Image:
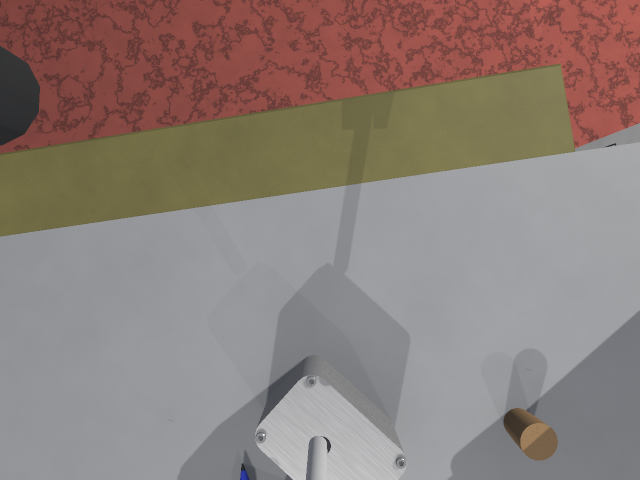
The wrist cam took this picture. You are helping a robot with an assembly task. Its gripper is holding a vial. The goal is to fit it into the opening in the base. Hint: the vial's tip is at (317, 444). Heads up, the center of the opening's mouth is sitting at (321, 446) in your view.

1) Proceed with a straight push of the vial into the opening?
No. Move the vial 1.8 mm right and 10.4 mm to the far side. Then guide it straight in.
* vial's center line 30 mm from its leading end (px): (316, 474)
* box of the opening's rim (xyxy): [311, 436, 330, 455]
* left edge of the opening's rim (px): (311, 445)
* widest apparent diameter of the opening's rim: 20 px
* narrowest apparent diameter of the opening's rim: 19 px
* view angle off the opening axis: 25 deg
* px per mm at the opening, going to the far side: 1.8
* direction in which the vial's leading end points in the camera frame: [0.01, 0.01, 1.00]
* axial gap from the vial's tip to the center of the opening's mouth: 20.8 mm
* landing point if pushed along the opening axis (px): (318, 427)
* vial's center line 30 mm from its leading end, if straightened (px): (316, 474)
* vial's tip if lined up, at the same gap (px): (320, 464)
